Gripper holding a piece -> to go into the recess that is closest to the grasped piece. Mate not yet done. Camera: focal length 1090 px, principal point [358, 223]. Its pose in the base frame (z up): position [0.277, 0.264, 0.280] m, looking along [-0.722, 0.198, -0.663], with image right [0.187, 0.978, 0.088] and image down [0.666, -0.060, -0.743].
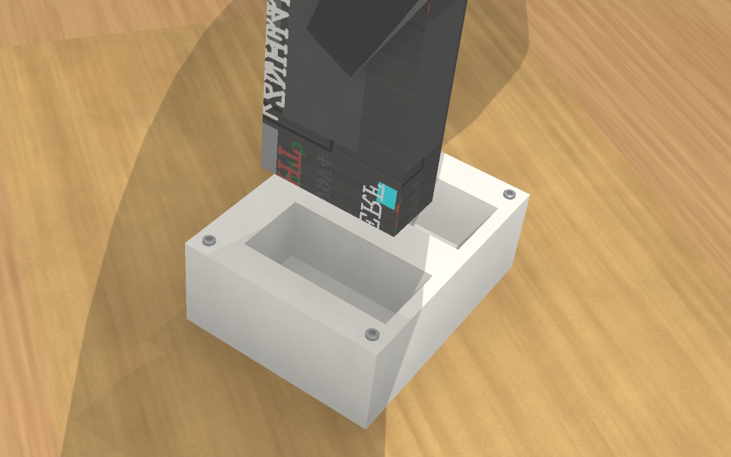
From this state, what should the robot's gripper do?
It's lined up and straight, so slide it straight in.
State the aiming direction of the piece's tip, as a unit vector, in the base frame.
[0.00, 0.00, -1.00]
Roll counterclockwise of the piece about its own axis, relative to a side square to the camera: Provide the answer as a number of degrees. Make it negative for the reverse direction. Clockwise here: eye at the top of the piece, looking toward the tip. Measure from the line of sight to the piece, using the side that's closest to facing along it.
-32
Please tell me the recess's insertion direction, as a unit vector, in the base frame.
[0.00, 0.00, -1.00]
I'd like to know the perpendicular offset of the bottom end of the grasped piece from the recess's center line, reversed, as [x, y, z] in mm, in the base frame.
[0.0, 0.0, 0.0]
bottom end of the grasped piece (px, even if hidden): [345, 185]
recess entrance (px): [337, 259]
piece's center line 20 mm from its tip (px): [351, 133]
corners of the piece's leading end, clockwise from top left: [264, 168], [302, 139], [428, 203], [392, 236]
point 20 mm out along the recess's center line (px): [342, 213]
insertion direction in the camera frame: [-0.09, 0.74, 0.66]
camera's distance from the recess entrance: 35.4 cm
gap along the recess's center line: 0.0312 m
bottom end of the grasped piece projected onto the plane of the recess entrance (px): [337, 259]
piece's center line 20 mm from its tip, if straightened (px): [351, 133]
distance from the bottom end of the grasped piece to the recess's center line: 0.0000 m
